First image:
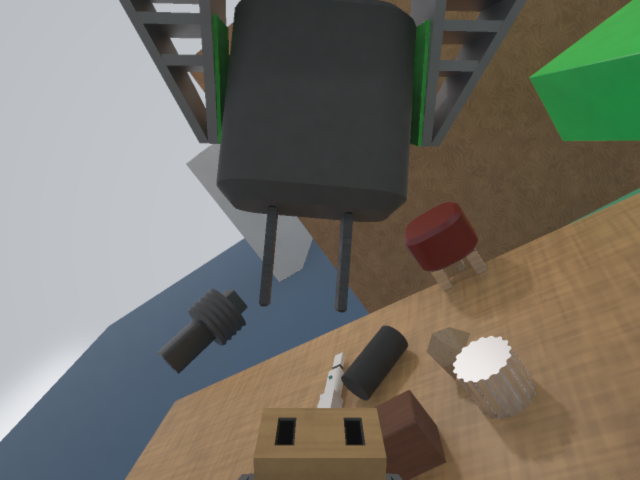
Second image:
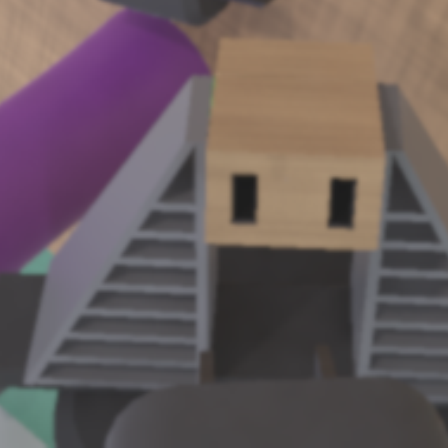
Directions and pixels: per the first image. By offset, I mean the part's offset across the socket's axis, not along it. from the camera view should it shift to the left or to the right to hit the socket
to the right
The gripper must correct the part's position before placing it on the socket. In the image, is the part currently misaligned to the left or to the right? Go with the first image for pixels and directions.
To the left
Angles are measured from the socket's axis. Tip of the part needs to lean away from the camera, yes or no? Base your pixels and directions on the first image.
Yes
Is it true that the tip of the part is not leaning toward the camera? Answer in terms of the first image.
No
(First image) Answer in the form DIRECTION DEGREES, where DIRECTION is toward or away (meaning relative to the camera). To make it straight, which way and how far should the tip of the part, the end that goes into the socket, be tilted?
away 20
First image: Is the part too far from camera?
No
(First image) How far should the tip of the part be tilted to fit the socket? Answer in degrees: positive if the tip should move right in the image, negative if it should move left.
+5°
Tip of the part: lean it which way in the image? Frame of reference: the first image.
Right
